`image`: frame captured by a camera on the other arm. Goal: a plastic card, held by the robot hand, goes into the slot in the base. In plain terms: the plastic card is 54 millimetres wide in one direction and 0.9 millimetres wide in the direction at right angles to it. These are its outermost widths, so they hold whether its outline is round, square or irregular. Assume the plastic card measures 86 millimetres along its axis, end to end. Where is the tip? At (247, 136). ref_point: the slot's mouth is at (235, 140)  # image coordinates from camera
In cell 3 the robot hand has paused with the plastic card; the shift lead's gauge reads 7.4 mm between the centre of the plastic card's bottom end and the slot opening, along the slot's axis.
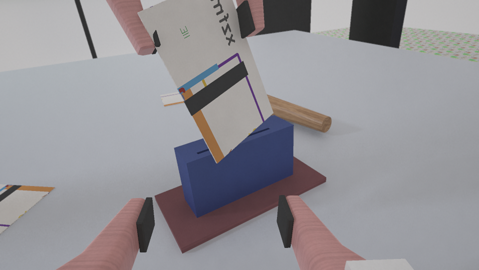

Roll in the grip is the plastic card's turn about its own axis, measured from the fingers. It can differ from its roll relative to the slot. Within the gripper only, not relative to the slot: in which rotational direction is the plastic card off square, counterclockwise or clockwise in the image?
Counterclockwise

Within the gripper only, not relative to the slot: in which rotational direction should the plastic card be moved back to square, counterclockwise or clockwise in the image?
Clockwise

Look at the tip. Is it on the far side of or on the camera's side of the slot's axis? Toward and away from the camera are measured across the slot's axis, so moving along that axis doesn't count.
Camera's side

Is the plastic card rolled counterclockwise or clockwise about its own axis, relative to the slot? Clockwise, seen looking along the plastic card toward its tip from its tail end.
Counterclockwise

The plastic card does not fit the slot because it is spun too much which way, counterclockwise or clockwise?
counterclockwise

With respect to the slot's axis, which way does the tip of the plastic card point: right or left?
Right

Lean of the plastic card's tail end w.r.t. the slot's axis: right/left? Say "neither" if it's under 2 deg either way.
Left

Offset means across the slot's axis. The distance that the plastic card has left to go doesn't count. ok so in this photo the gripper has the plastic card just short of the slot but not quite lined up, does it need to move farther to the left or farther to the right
farther to the left

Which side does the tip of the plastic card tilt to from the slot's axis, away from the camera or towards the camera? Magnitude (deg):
2 deg away

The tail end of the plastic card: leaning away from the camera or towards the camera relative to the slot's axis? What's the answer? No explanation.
Towards

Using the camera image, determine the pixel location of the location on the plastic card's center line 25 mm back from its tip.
(232, 101)

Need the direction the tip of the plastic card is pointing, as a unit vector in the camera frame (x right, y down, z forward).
[0.36, 0.81, 0.47]

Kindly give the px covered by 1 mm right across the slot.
1.5

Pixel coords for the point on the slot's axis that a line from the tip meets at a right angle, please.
(234, 130)

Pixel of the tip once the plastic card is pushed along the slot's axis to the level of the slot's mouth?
(247, 146)
